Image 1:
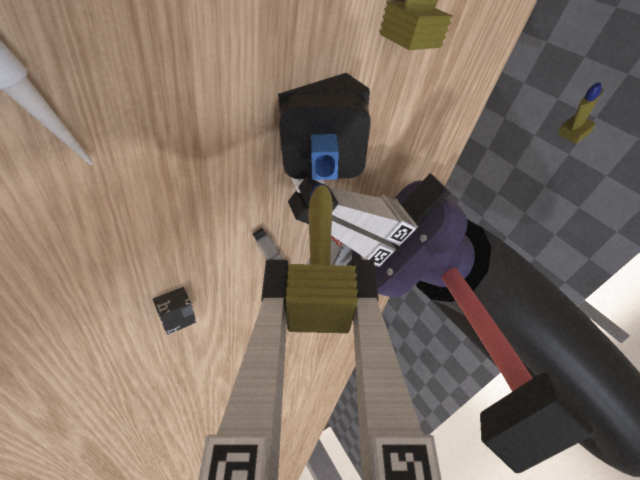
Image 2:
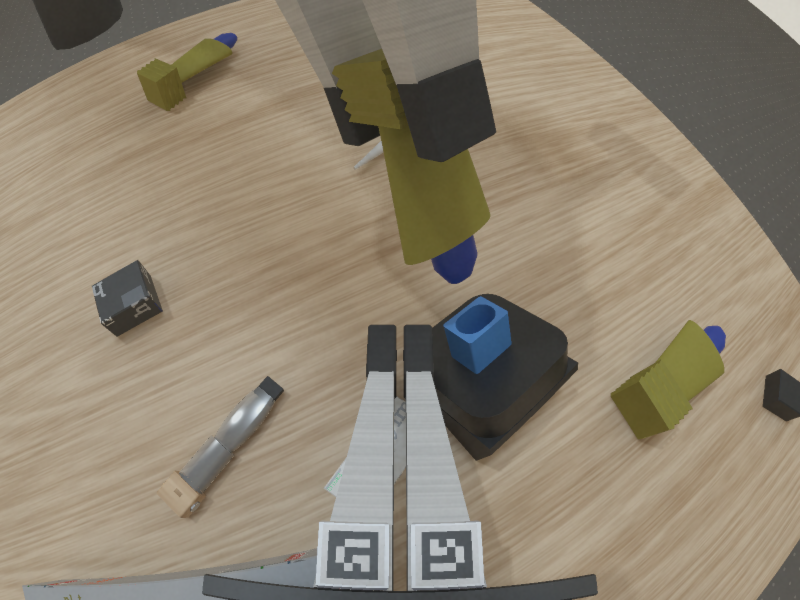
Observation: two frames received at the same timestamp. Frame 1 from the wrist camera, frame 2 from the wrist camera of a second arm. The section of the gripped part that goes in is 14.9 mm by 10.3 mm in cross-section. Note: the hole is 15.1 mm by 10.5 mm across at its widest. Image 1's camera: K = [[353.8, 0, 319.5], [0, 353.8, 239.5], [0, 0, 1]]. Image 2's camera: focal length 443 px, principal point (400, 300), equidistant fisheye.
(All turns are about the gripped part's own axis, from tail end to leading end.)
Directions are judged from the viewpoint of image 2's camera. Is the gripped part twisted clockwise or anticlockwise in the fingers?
clockwise
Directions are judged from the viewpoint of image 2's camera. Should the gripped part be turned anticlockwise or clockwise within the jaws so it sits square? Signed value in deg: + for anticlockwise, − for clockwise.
3
